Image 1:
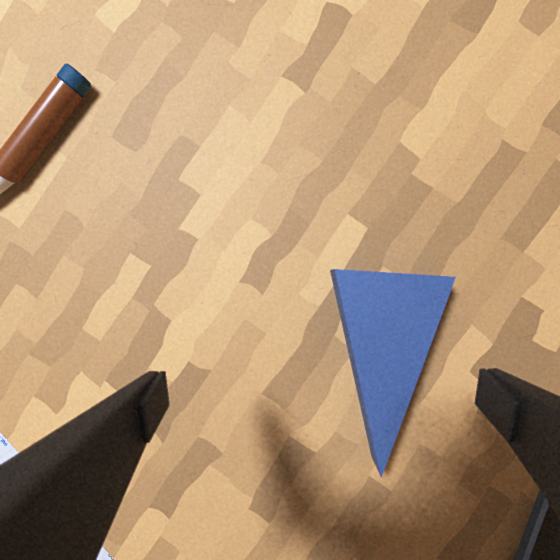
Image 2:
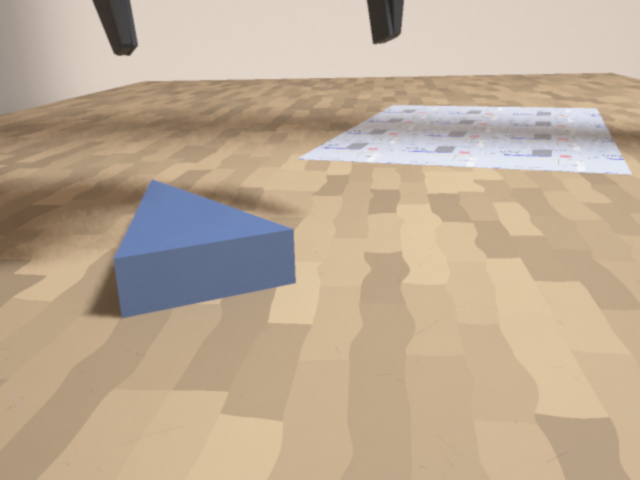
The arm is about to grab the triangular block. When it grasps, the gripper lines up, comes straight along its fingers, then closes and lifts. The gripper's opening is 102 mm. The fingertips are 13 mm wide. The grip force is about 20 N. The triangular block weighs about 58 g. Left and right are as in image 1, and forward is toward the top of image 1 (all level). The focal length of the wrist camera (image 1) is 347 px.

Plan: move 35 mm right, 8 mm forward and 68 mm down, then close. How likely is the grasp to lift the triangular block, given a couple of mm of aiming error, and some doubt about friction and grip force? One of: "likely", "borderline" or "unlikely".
likely

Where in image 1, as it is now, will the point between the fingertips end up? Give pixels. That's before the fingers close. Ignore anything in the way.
[375, 332]

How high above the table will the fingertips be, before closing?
13 mm

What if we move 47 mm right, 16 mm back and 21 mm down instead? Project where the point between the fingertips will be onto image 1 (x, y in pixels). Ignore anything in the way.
[436, 412]

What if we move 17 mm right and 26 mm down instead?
[357, 367]

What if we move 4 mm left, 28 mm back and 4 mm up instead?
[310, 476]

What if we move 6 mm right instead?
[337, 387]

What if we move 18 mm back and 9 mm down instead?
[318, 428]

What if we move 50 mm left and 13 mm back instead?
[172, 425]

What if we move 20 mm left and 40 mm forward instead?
[261, 267]

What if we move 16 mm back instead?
[320, 435]
